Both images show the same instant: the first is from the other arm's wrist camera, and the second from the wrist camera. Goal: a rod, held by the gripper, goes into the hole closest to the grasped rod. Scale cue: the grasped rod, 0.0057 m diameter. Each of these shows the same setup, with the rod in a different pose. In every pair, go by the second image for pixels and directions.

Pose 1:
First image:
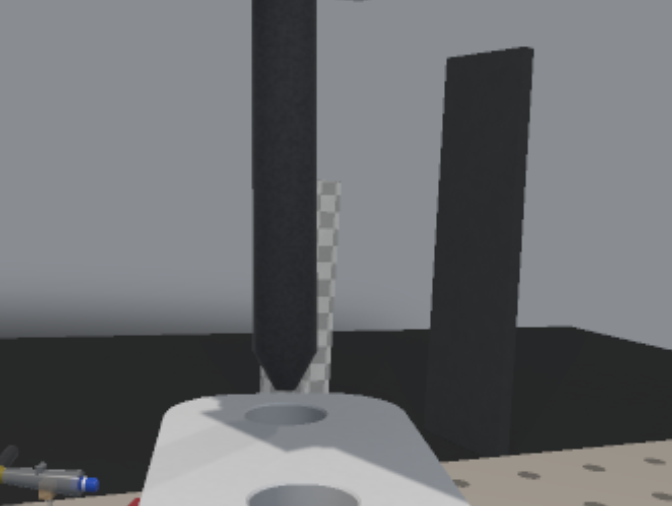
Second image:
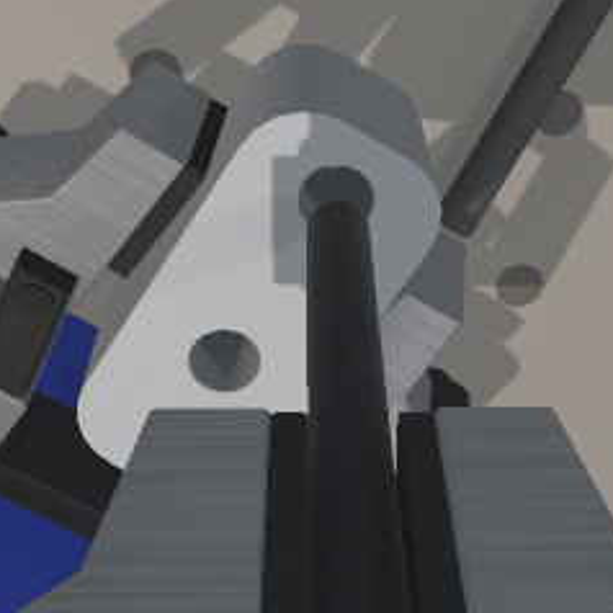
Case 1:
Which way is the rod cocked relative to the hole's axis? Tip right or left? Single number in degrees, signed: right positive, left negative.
0.0
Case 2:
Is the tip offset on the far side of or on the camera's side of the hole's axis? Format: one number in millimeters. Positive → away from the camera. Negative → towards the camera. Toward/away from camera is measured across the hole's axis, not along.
0.0
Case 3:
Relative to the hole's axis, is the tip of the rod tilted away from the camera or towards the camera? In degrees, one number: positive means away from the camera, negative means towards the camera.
-0.4
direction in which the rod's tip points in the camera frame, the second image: [-0.01, -0.30, 0.95]

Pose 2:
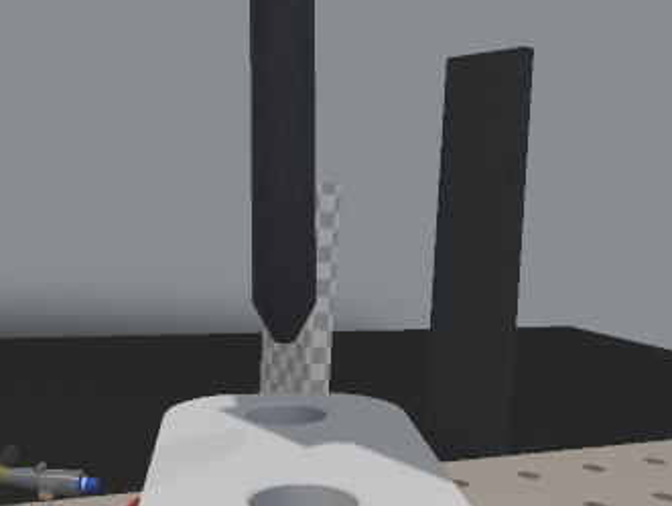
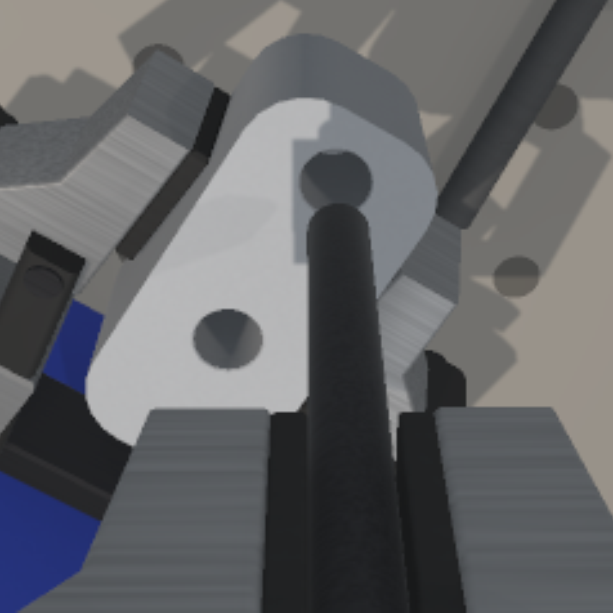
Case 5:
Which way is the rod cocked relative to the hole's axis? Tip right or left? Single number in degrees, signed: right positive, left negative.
0.0
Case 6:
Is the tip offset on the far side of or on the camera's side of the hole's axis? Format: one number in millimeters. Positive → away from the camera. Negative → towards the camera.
0.0
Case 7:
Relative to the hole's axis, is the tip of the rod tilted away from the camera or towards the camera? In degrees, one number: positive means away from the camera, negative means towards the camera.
0.0
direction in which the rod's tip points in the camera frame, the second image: [-0.01, -0.30, 0.95]

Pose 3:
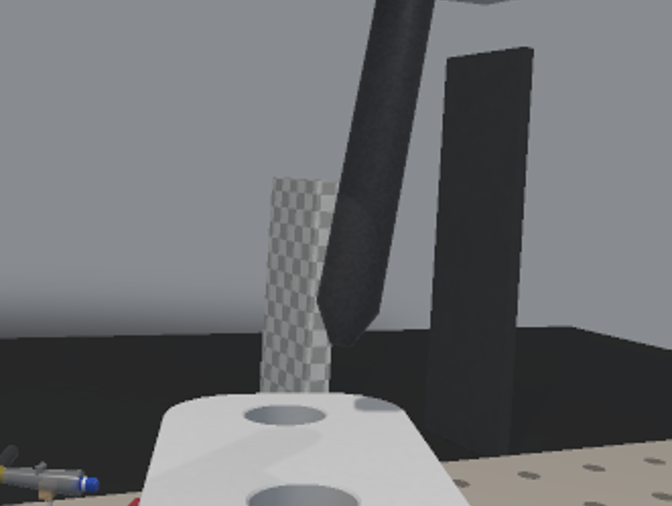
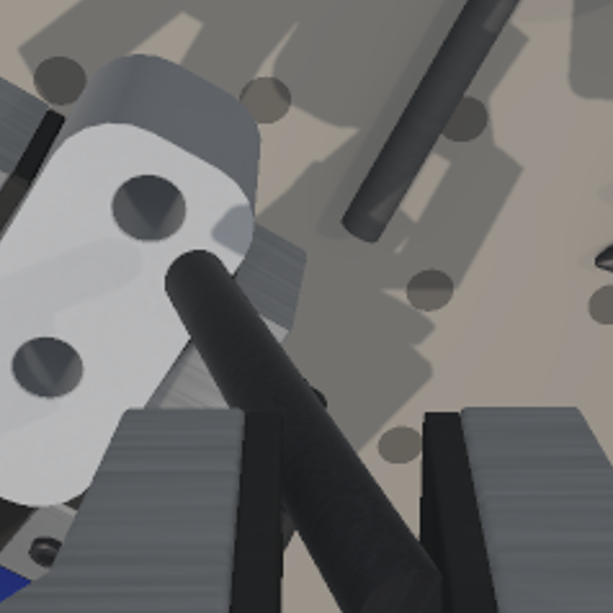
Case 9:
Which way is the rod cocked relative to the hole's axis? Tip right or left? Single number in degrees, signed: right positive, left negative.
-17.3
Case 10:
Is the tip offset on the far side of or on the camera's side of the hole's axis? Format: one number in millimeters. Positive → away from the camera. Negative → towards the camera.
1.6
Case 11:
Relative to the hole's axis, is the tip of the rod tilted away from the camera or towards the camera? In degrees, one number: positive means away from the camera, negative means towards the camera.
11.5
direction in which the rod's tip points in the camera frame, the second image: [-0.34, -0.17, 0.92]

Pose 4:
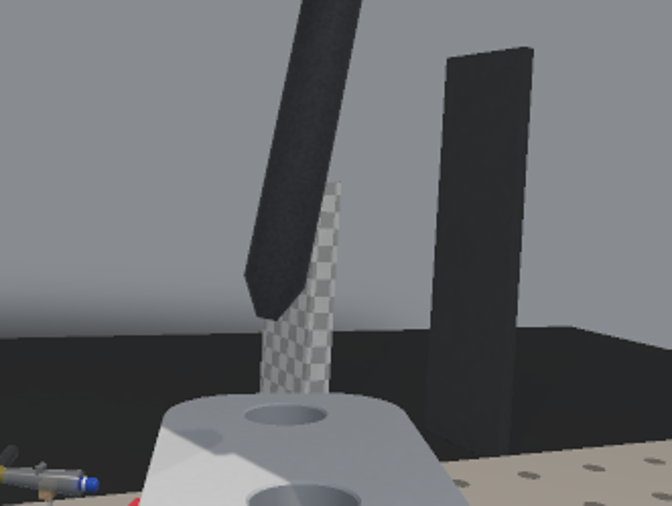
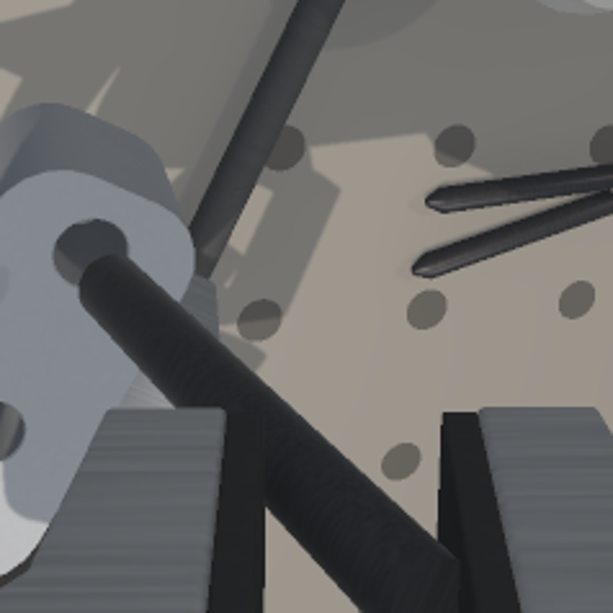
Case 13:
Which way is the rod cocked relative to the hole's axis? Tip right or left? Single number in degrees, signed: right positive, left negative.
-16.4
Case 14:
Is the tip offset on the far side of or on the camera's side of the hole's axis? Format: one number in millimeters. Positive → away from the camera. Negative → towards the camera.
-2.4
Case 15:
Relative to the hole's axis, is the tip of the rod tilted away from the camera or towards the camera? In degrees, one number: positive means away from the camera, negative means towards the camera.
0.4
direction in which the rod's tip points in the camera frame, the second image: [-0.53, -0.18, 0.83]
